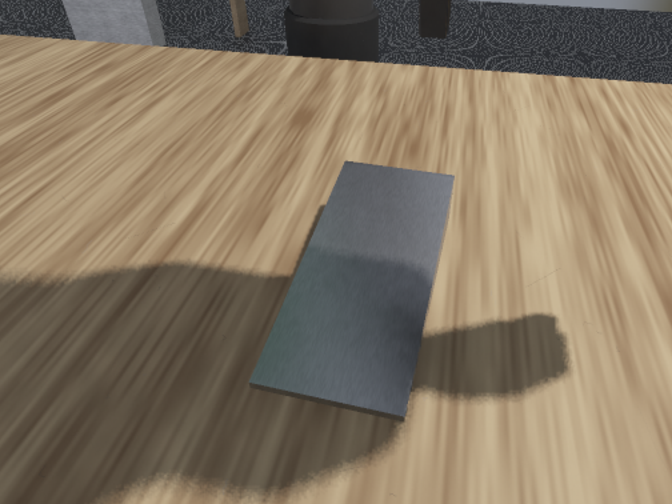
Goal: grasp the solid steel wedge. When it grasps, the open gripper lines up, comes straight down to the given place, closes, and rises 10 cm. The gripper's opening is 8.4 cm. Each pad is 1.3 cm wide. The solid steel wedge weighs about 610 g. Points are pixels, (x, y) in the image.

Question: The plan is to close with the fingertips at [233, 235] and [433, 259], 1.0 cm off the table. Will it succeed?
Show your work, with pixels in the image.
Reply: Way in: a finger hits the solid steel wedge at [441, 238].
Answer: No
